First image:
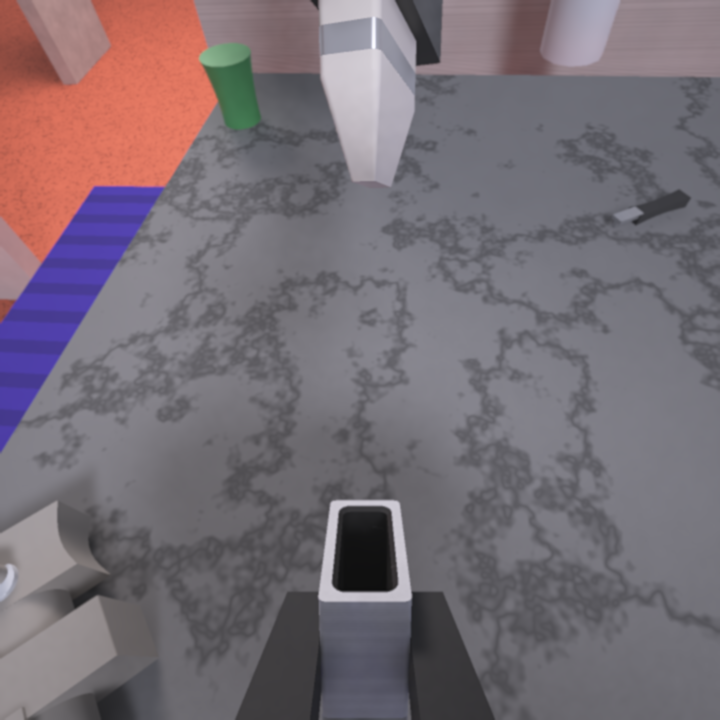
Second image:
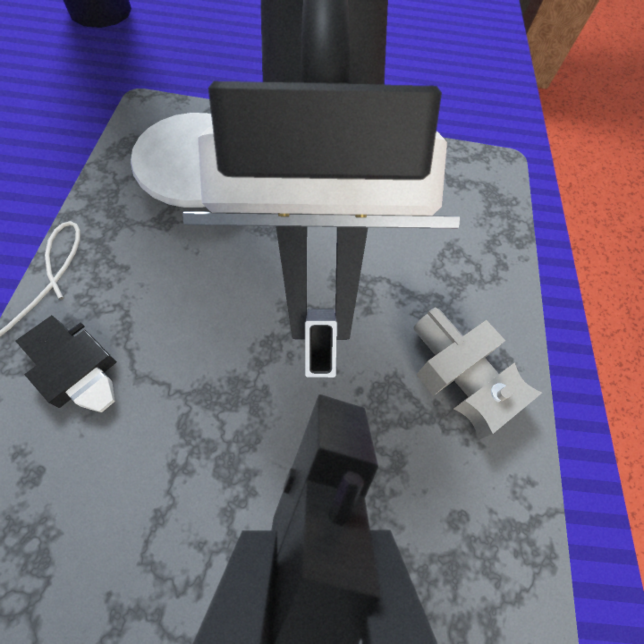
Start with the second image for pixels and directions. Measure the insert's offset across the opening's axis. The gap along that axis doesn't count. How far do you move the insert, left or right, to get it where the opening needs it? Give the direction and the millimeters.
1 mm right
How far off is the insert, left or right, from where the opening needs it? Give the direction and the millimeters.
1 mm left
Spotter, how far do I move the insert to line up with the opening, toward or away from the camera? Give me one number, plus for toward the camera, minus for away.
+5 mm
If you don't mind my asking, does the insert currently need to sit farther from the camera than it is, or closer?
closer
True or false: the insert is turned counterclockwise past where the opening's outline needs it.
False
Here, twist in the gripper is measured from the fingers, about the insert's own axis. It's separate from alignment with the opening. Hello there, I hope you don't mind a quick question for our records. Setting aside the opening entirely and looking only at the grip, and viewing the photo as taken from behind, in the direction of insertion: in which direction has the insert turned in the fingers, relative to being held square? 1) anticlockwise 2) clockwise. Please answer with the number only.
2
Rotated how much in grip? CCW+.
-18°
